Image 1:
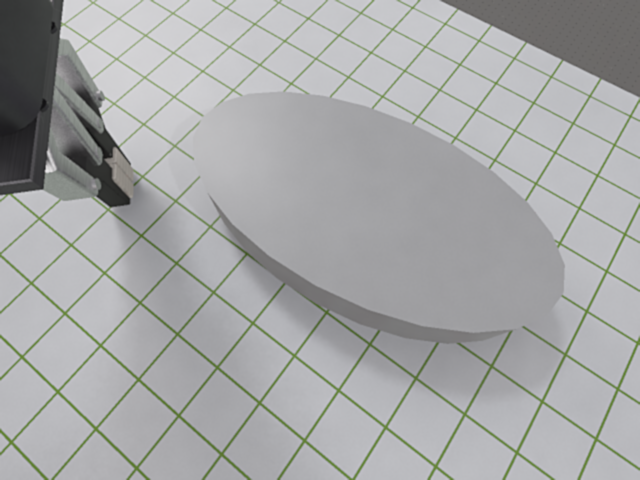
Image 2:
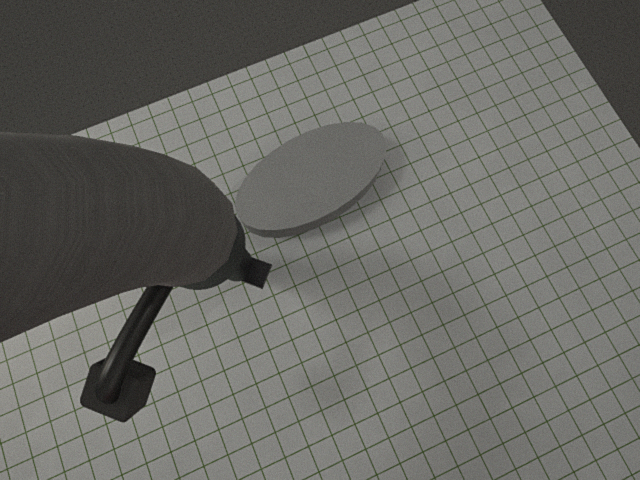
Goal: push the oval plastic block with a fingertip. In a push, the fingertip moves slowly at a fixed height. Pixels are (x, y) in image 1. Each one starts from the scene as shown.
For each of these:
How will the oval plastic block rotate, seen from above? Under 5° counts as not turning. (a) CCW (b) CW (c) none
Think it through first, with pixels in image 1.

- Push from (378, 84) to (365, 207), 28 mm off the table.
Center of mass: (362, 213)
The line of the push goes through the center of mass.
That leaves almost no lever to turn it.
Answer: c

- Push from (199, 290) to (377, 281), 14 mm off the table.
Center of mass: (362, 213)
Looking along the push, its line passes 32 mm right of the center of mass.
Pushing on the right turns it counterclockwise.
Answer: a

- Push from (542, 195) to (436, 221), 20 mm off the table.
Center of mass: (362, 213)
Looking along the push, its line passes 14 mm left of the center of mass.
Pushing on the left turns it clockwise.
Answer: b

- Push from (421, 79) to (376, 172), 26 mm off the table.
Center of mass: (362, 213)
Looking along the push, its line passes 1 mm right of the center of mass.
That leaves almost no lever to turn it.
Answer: c
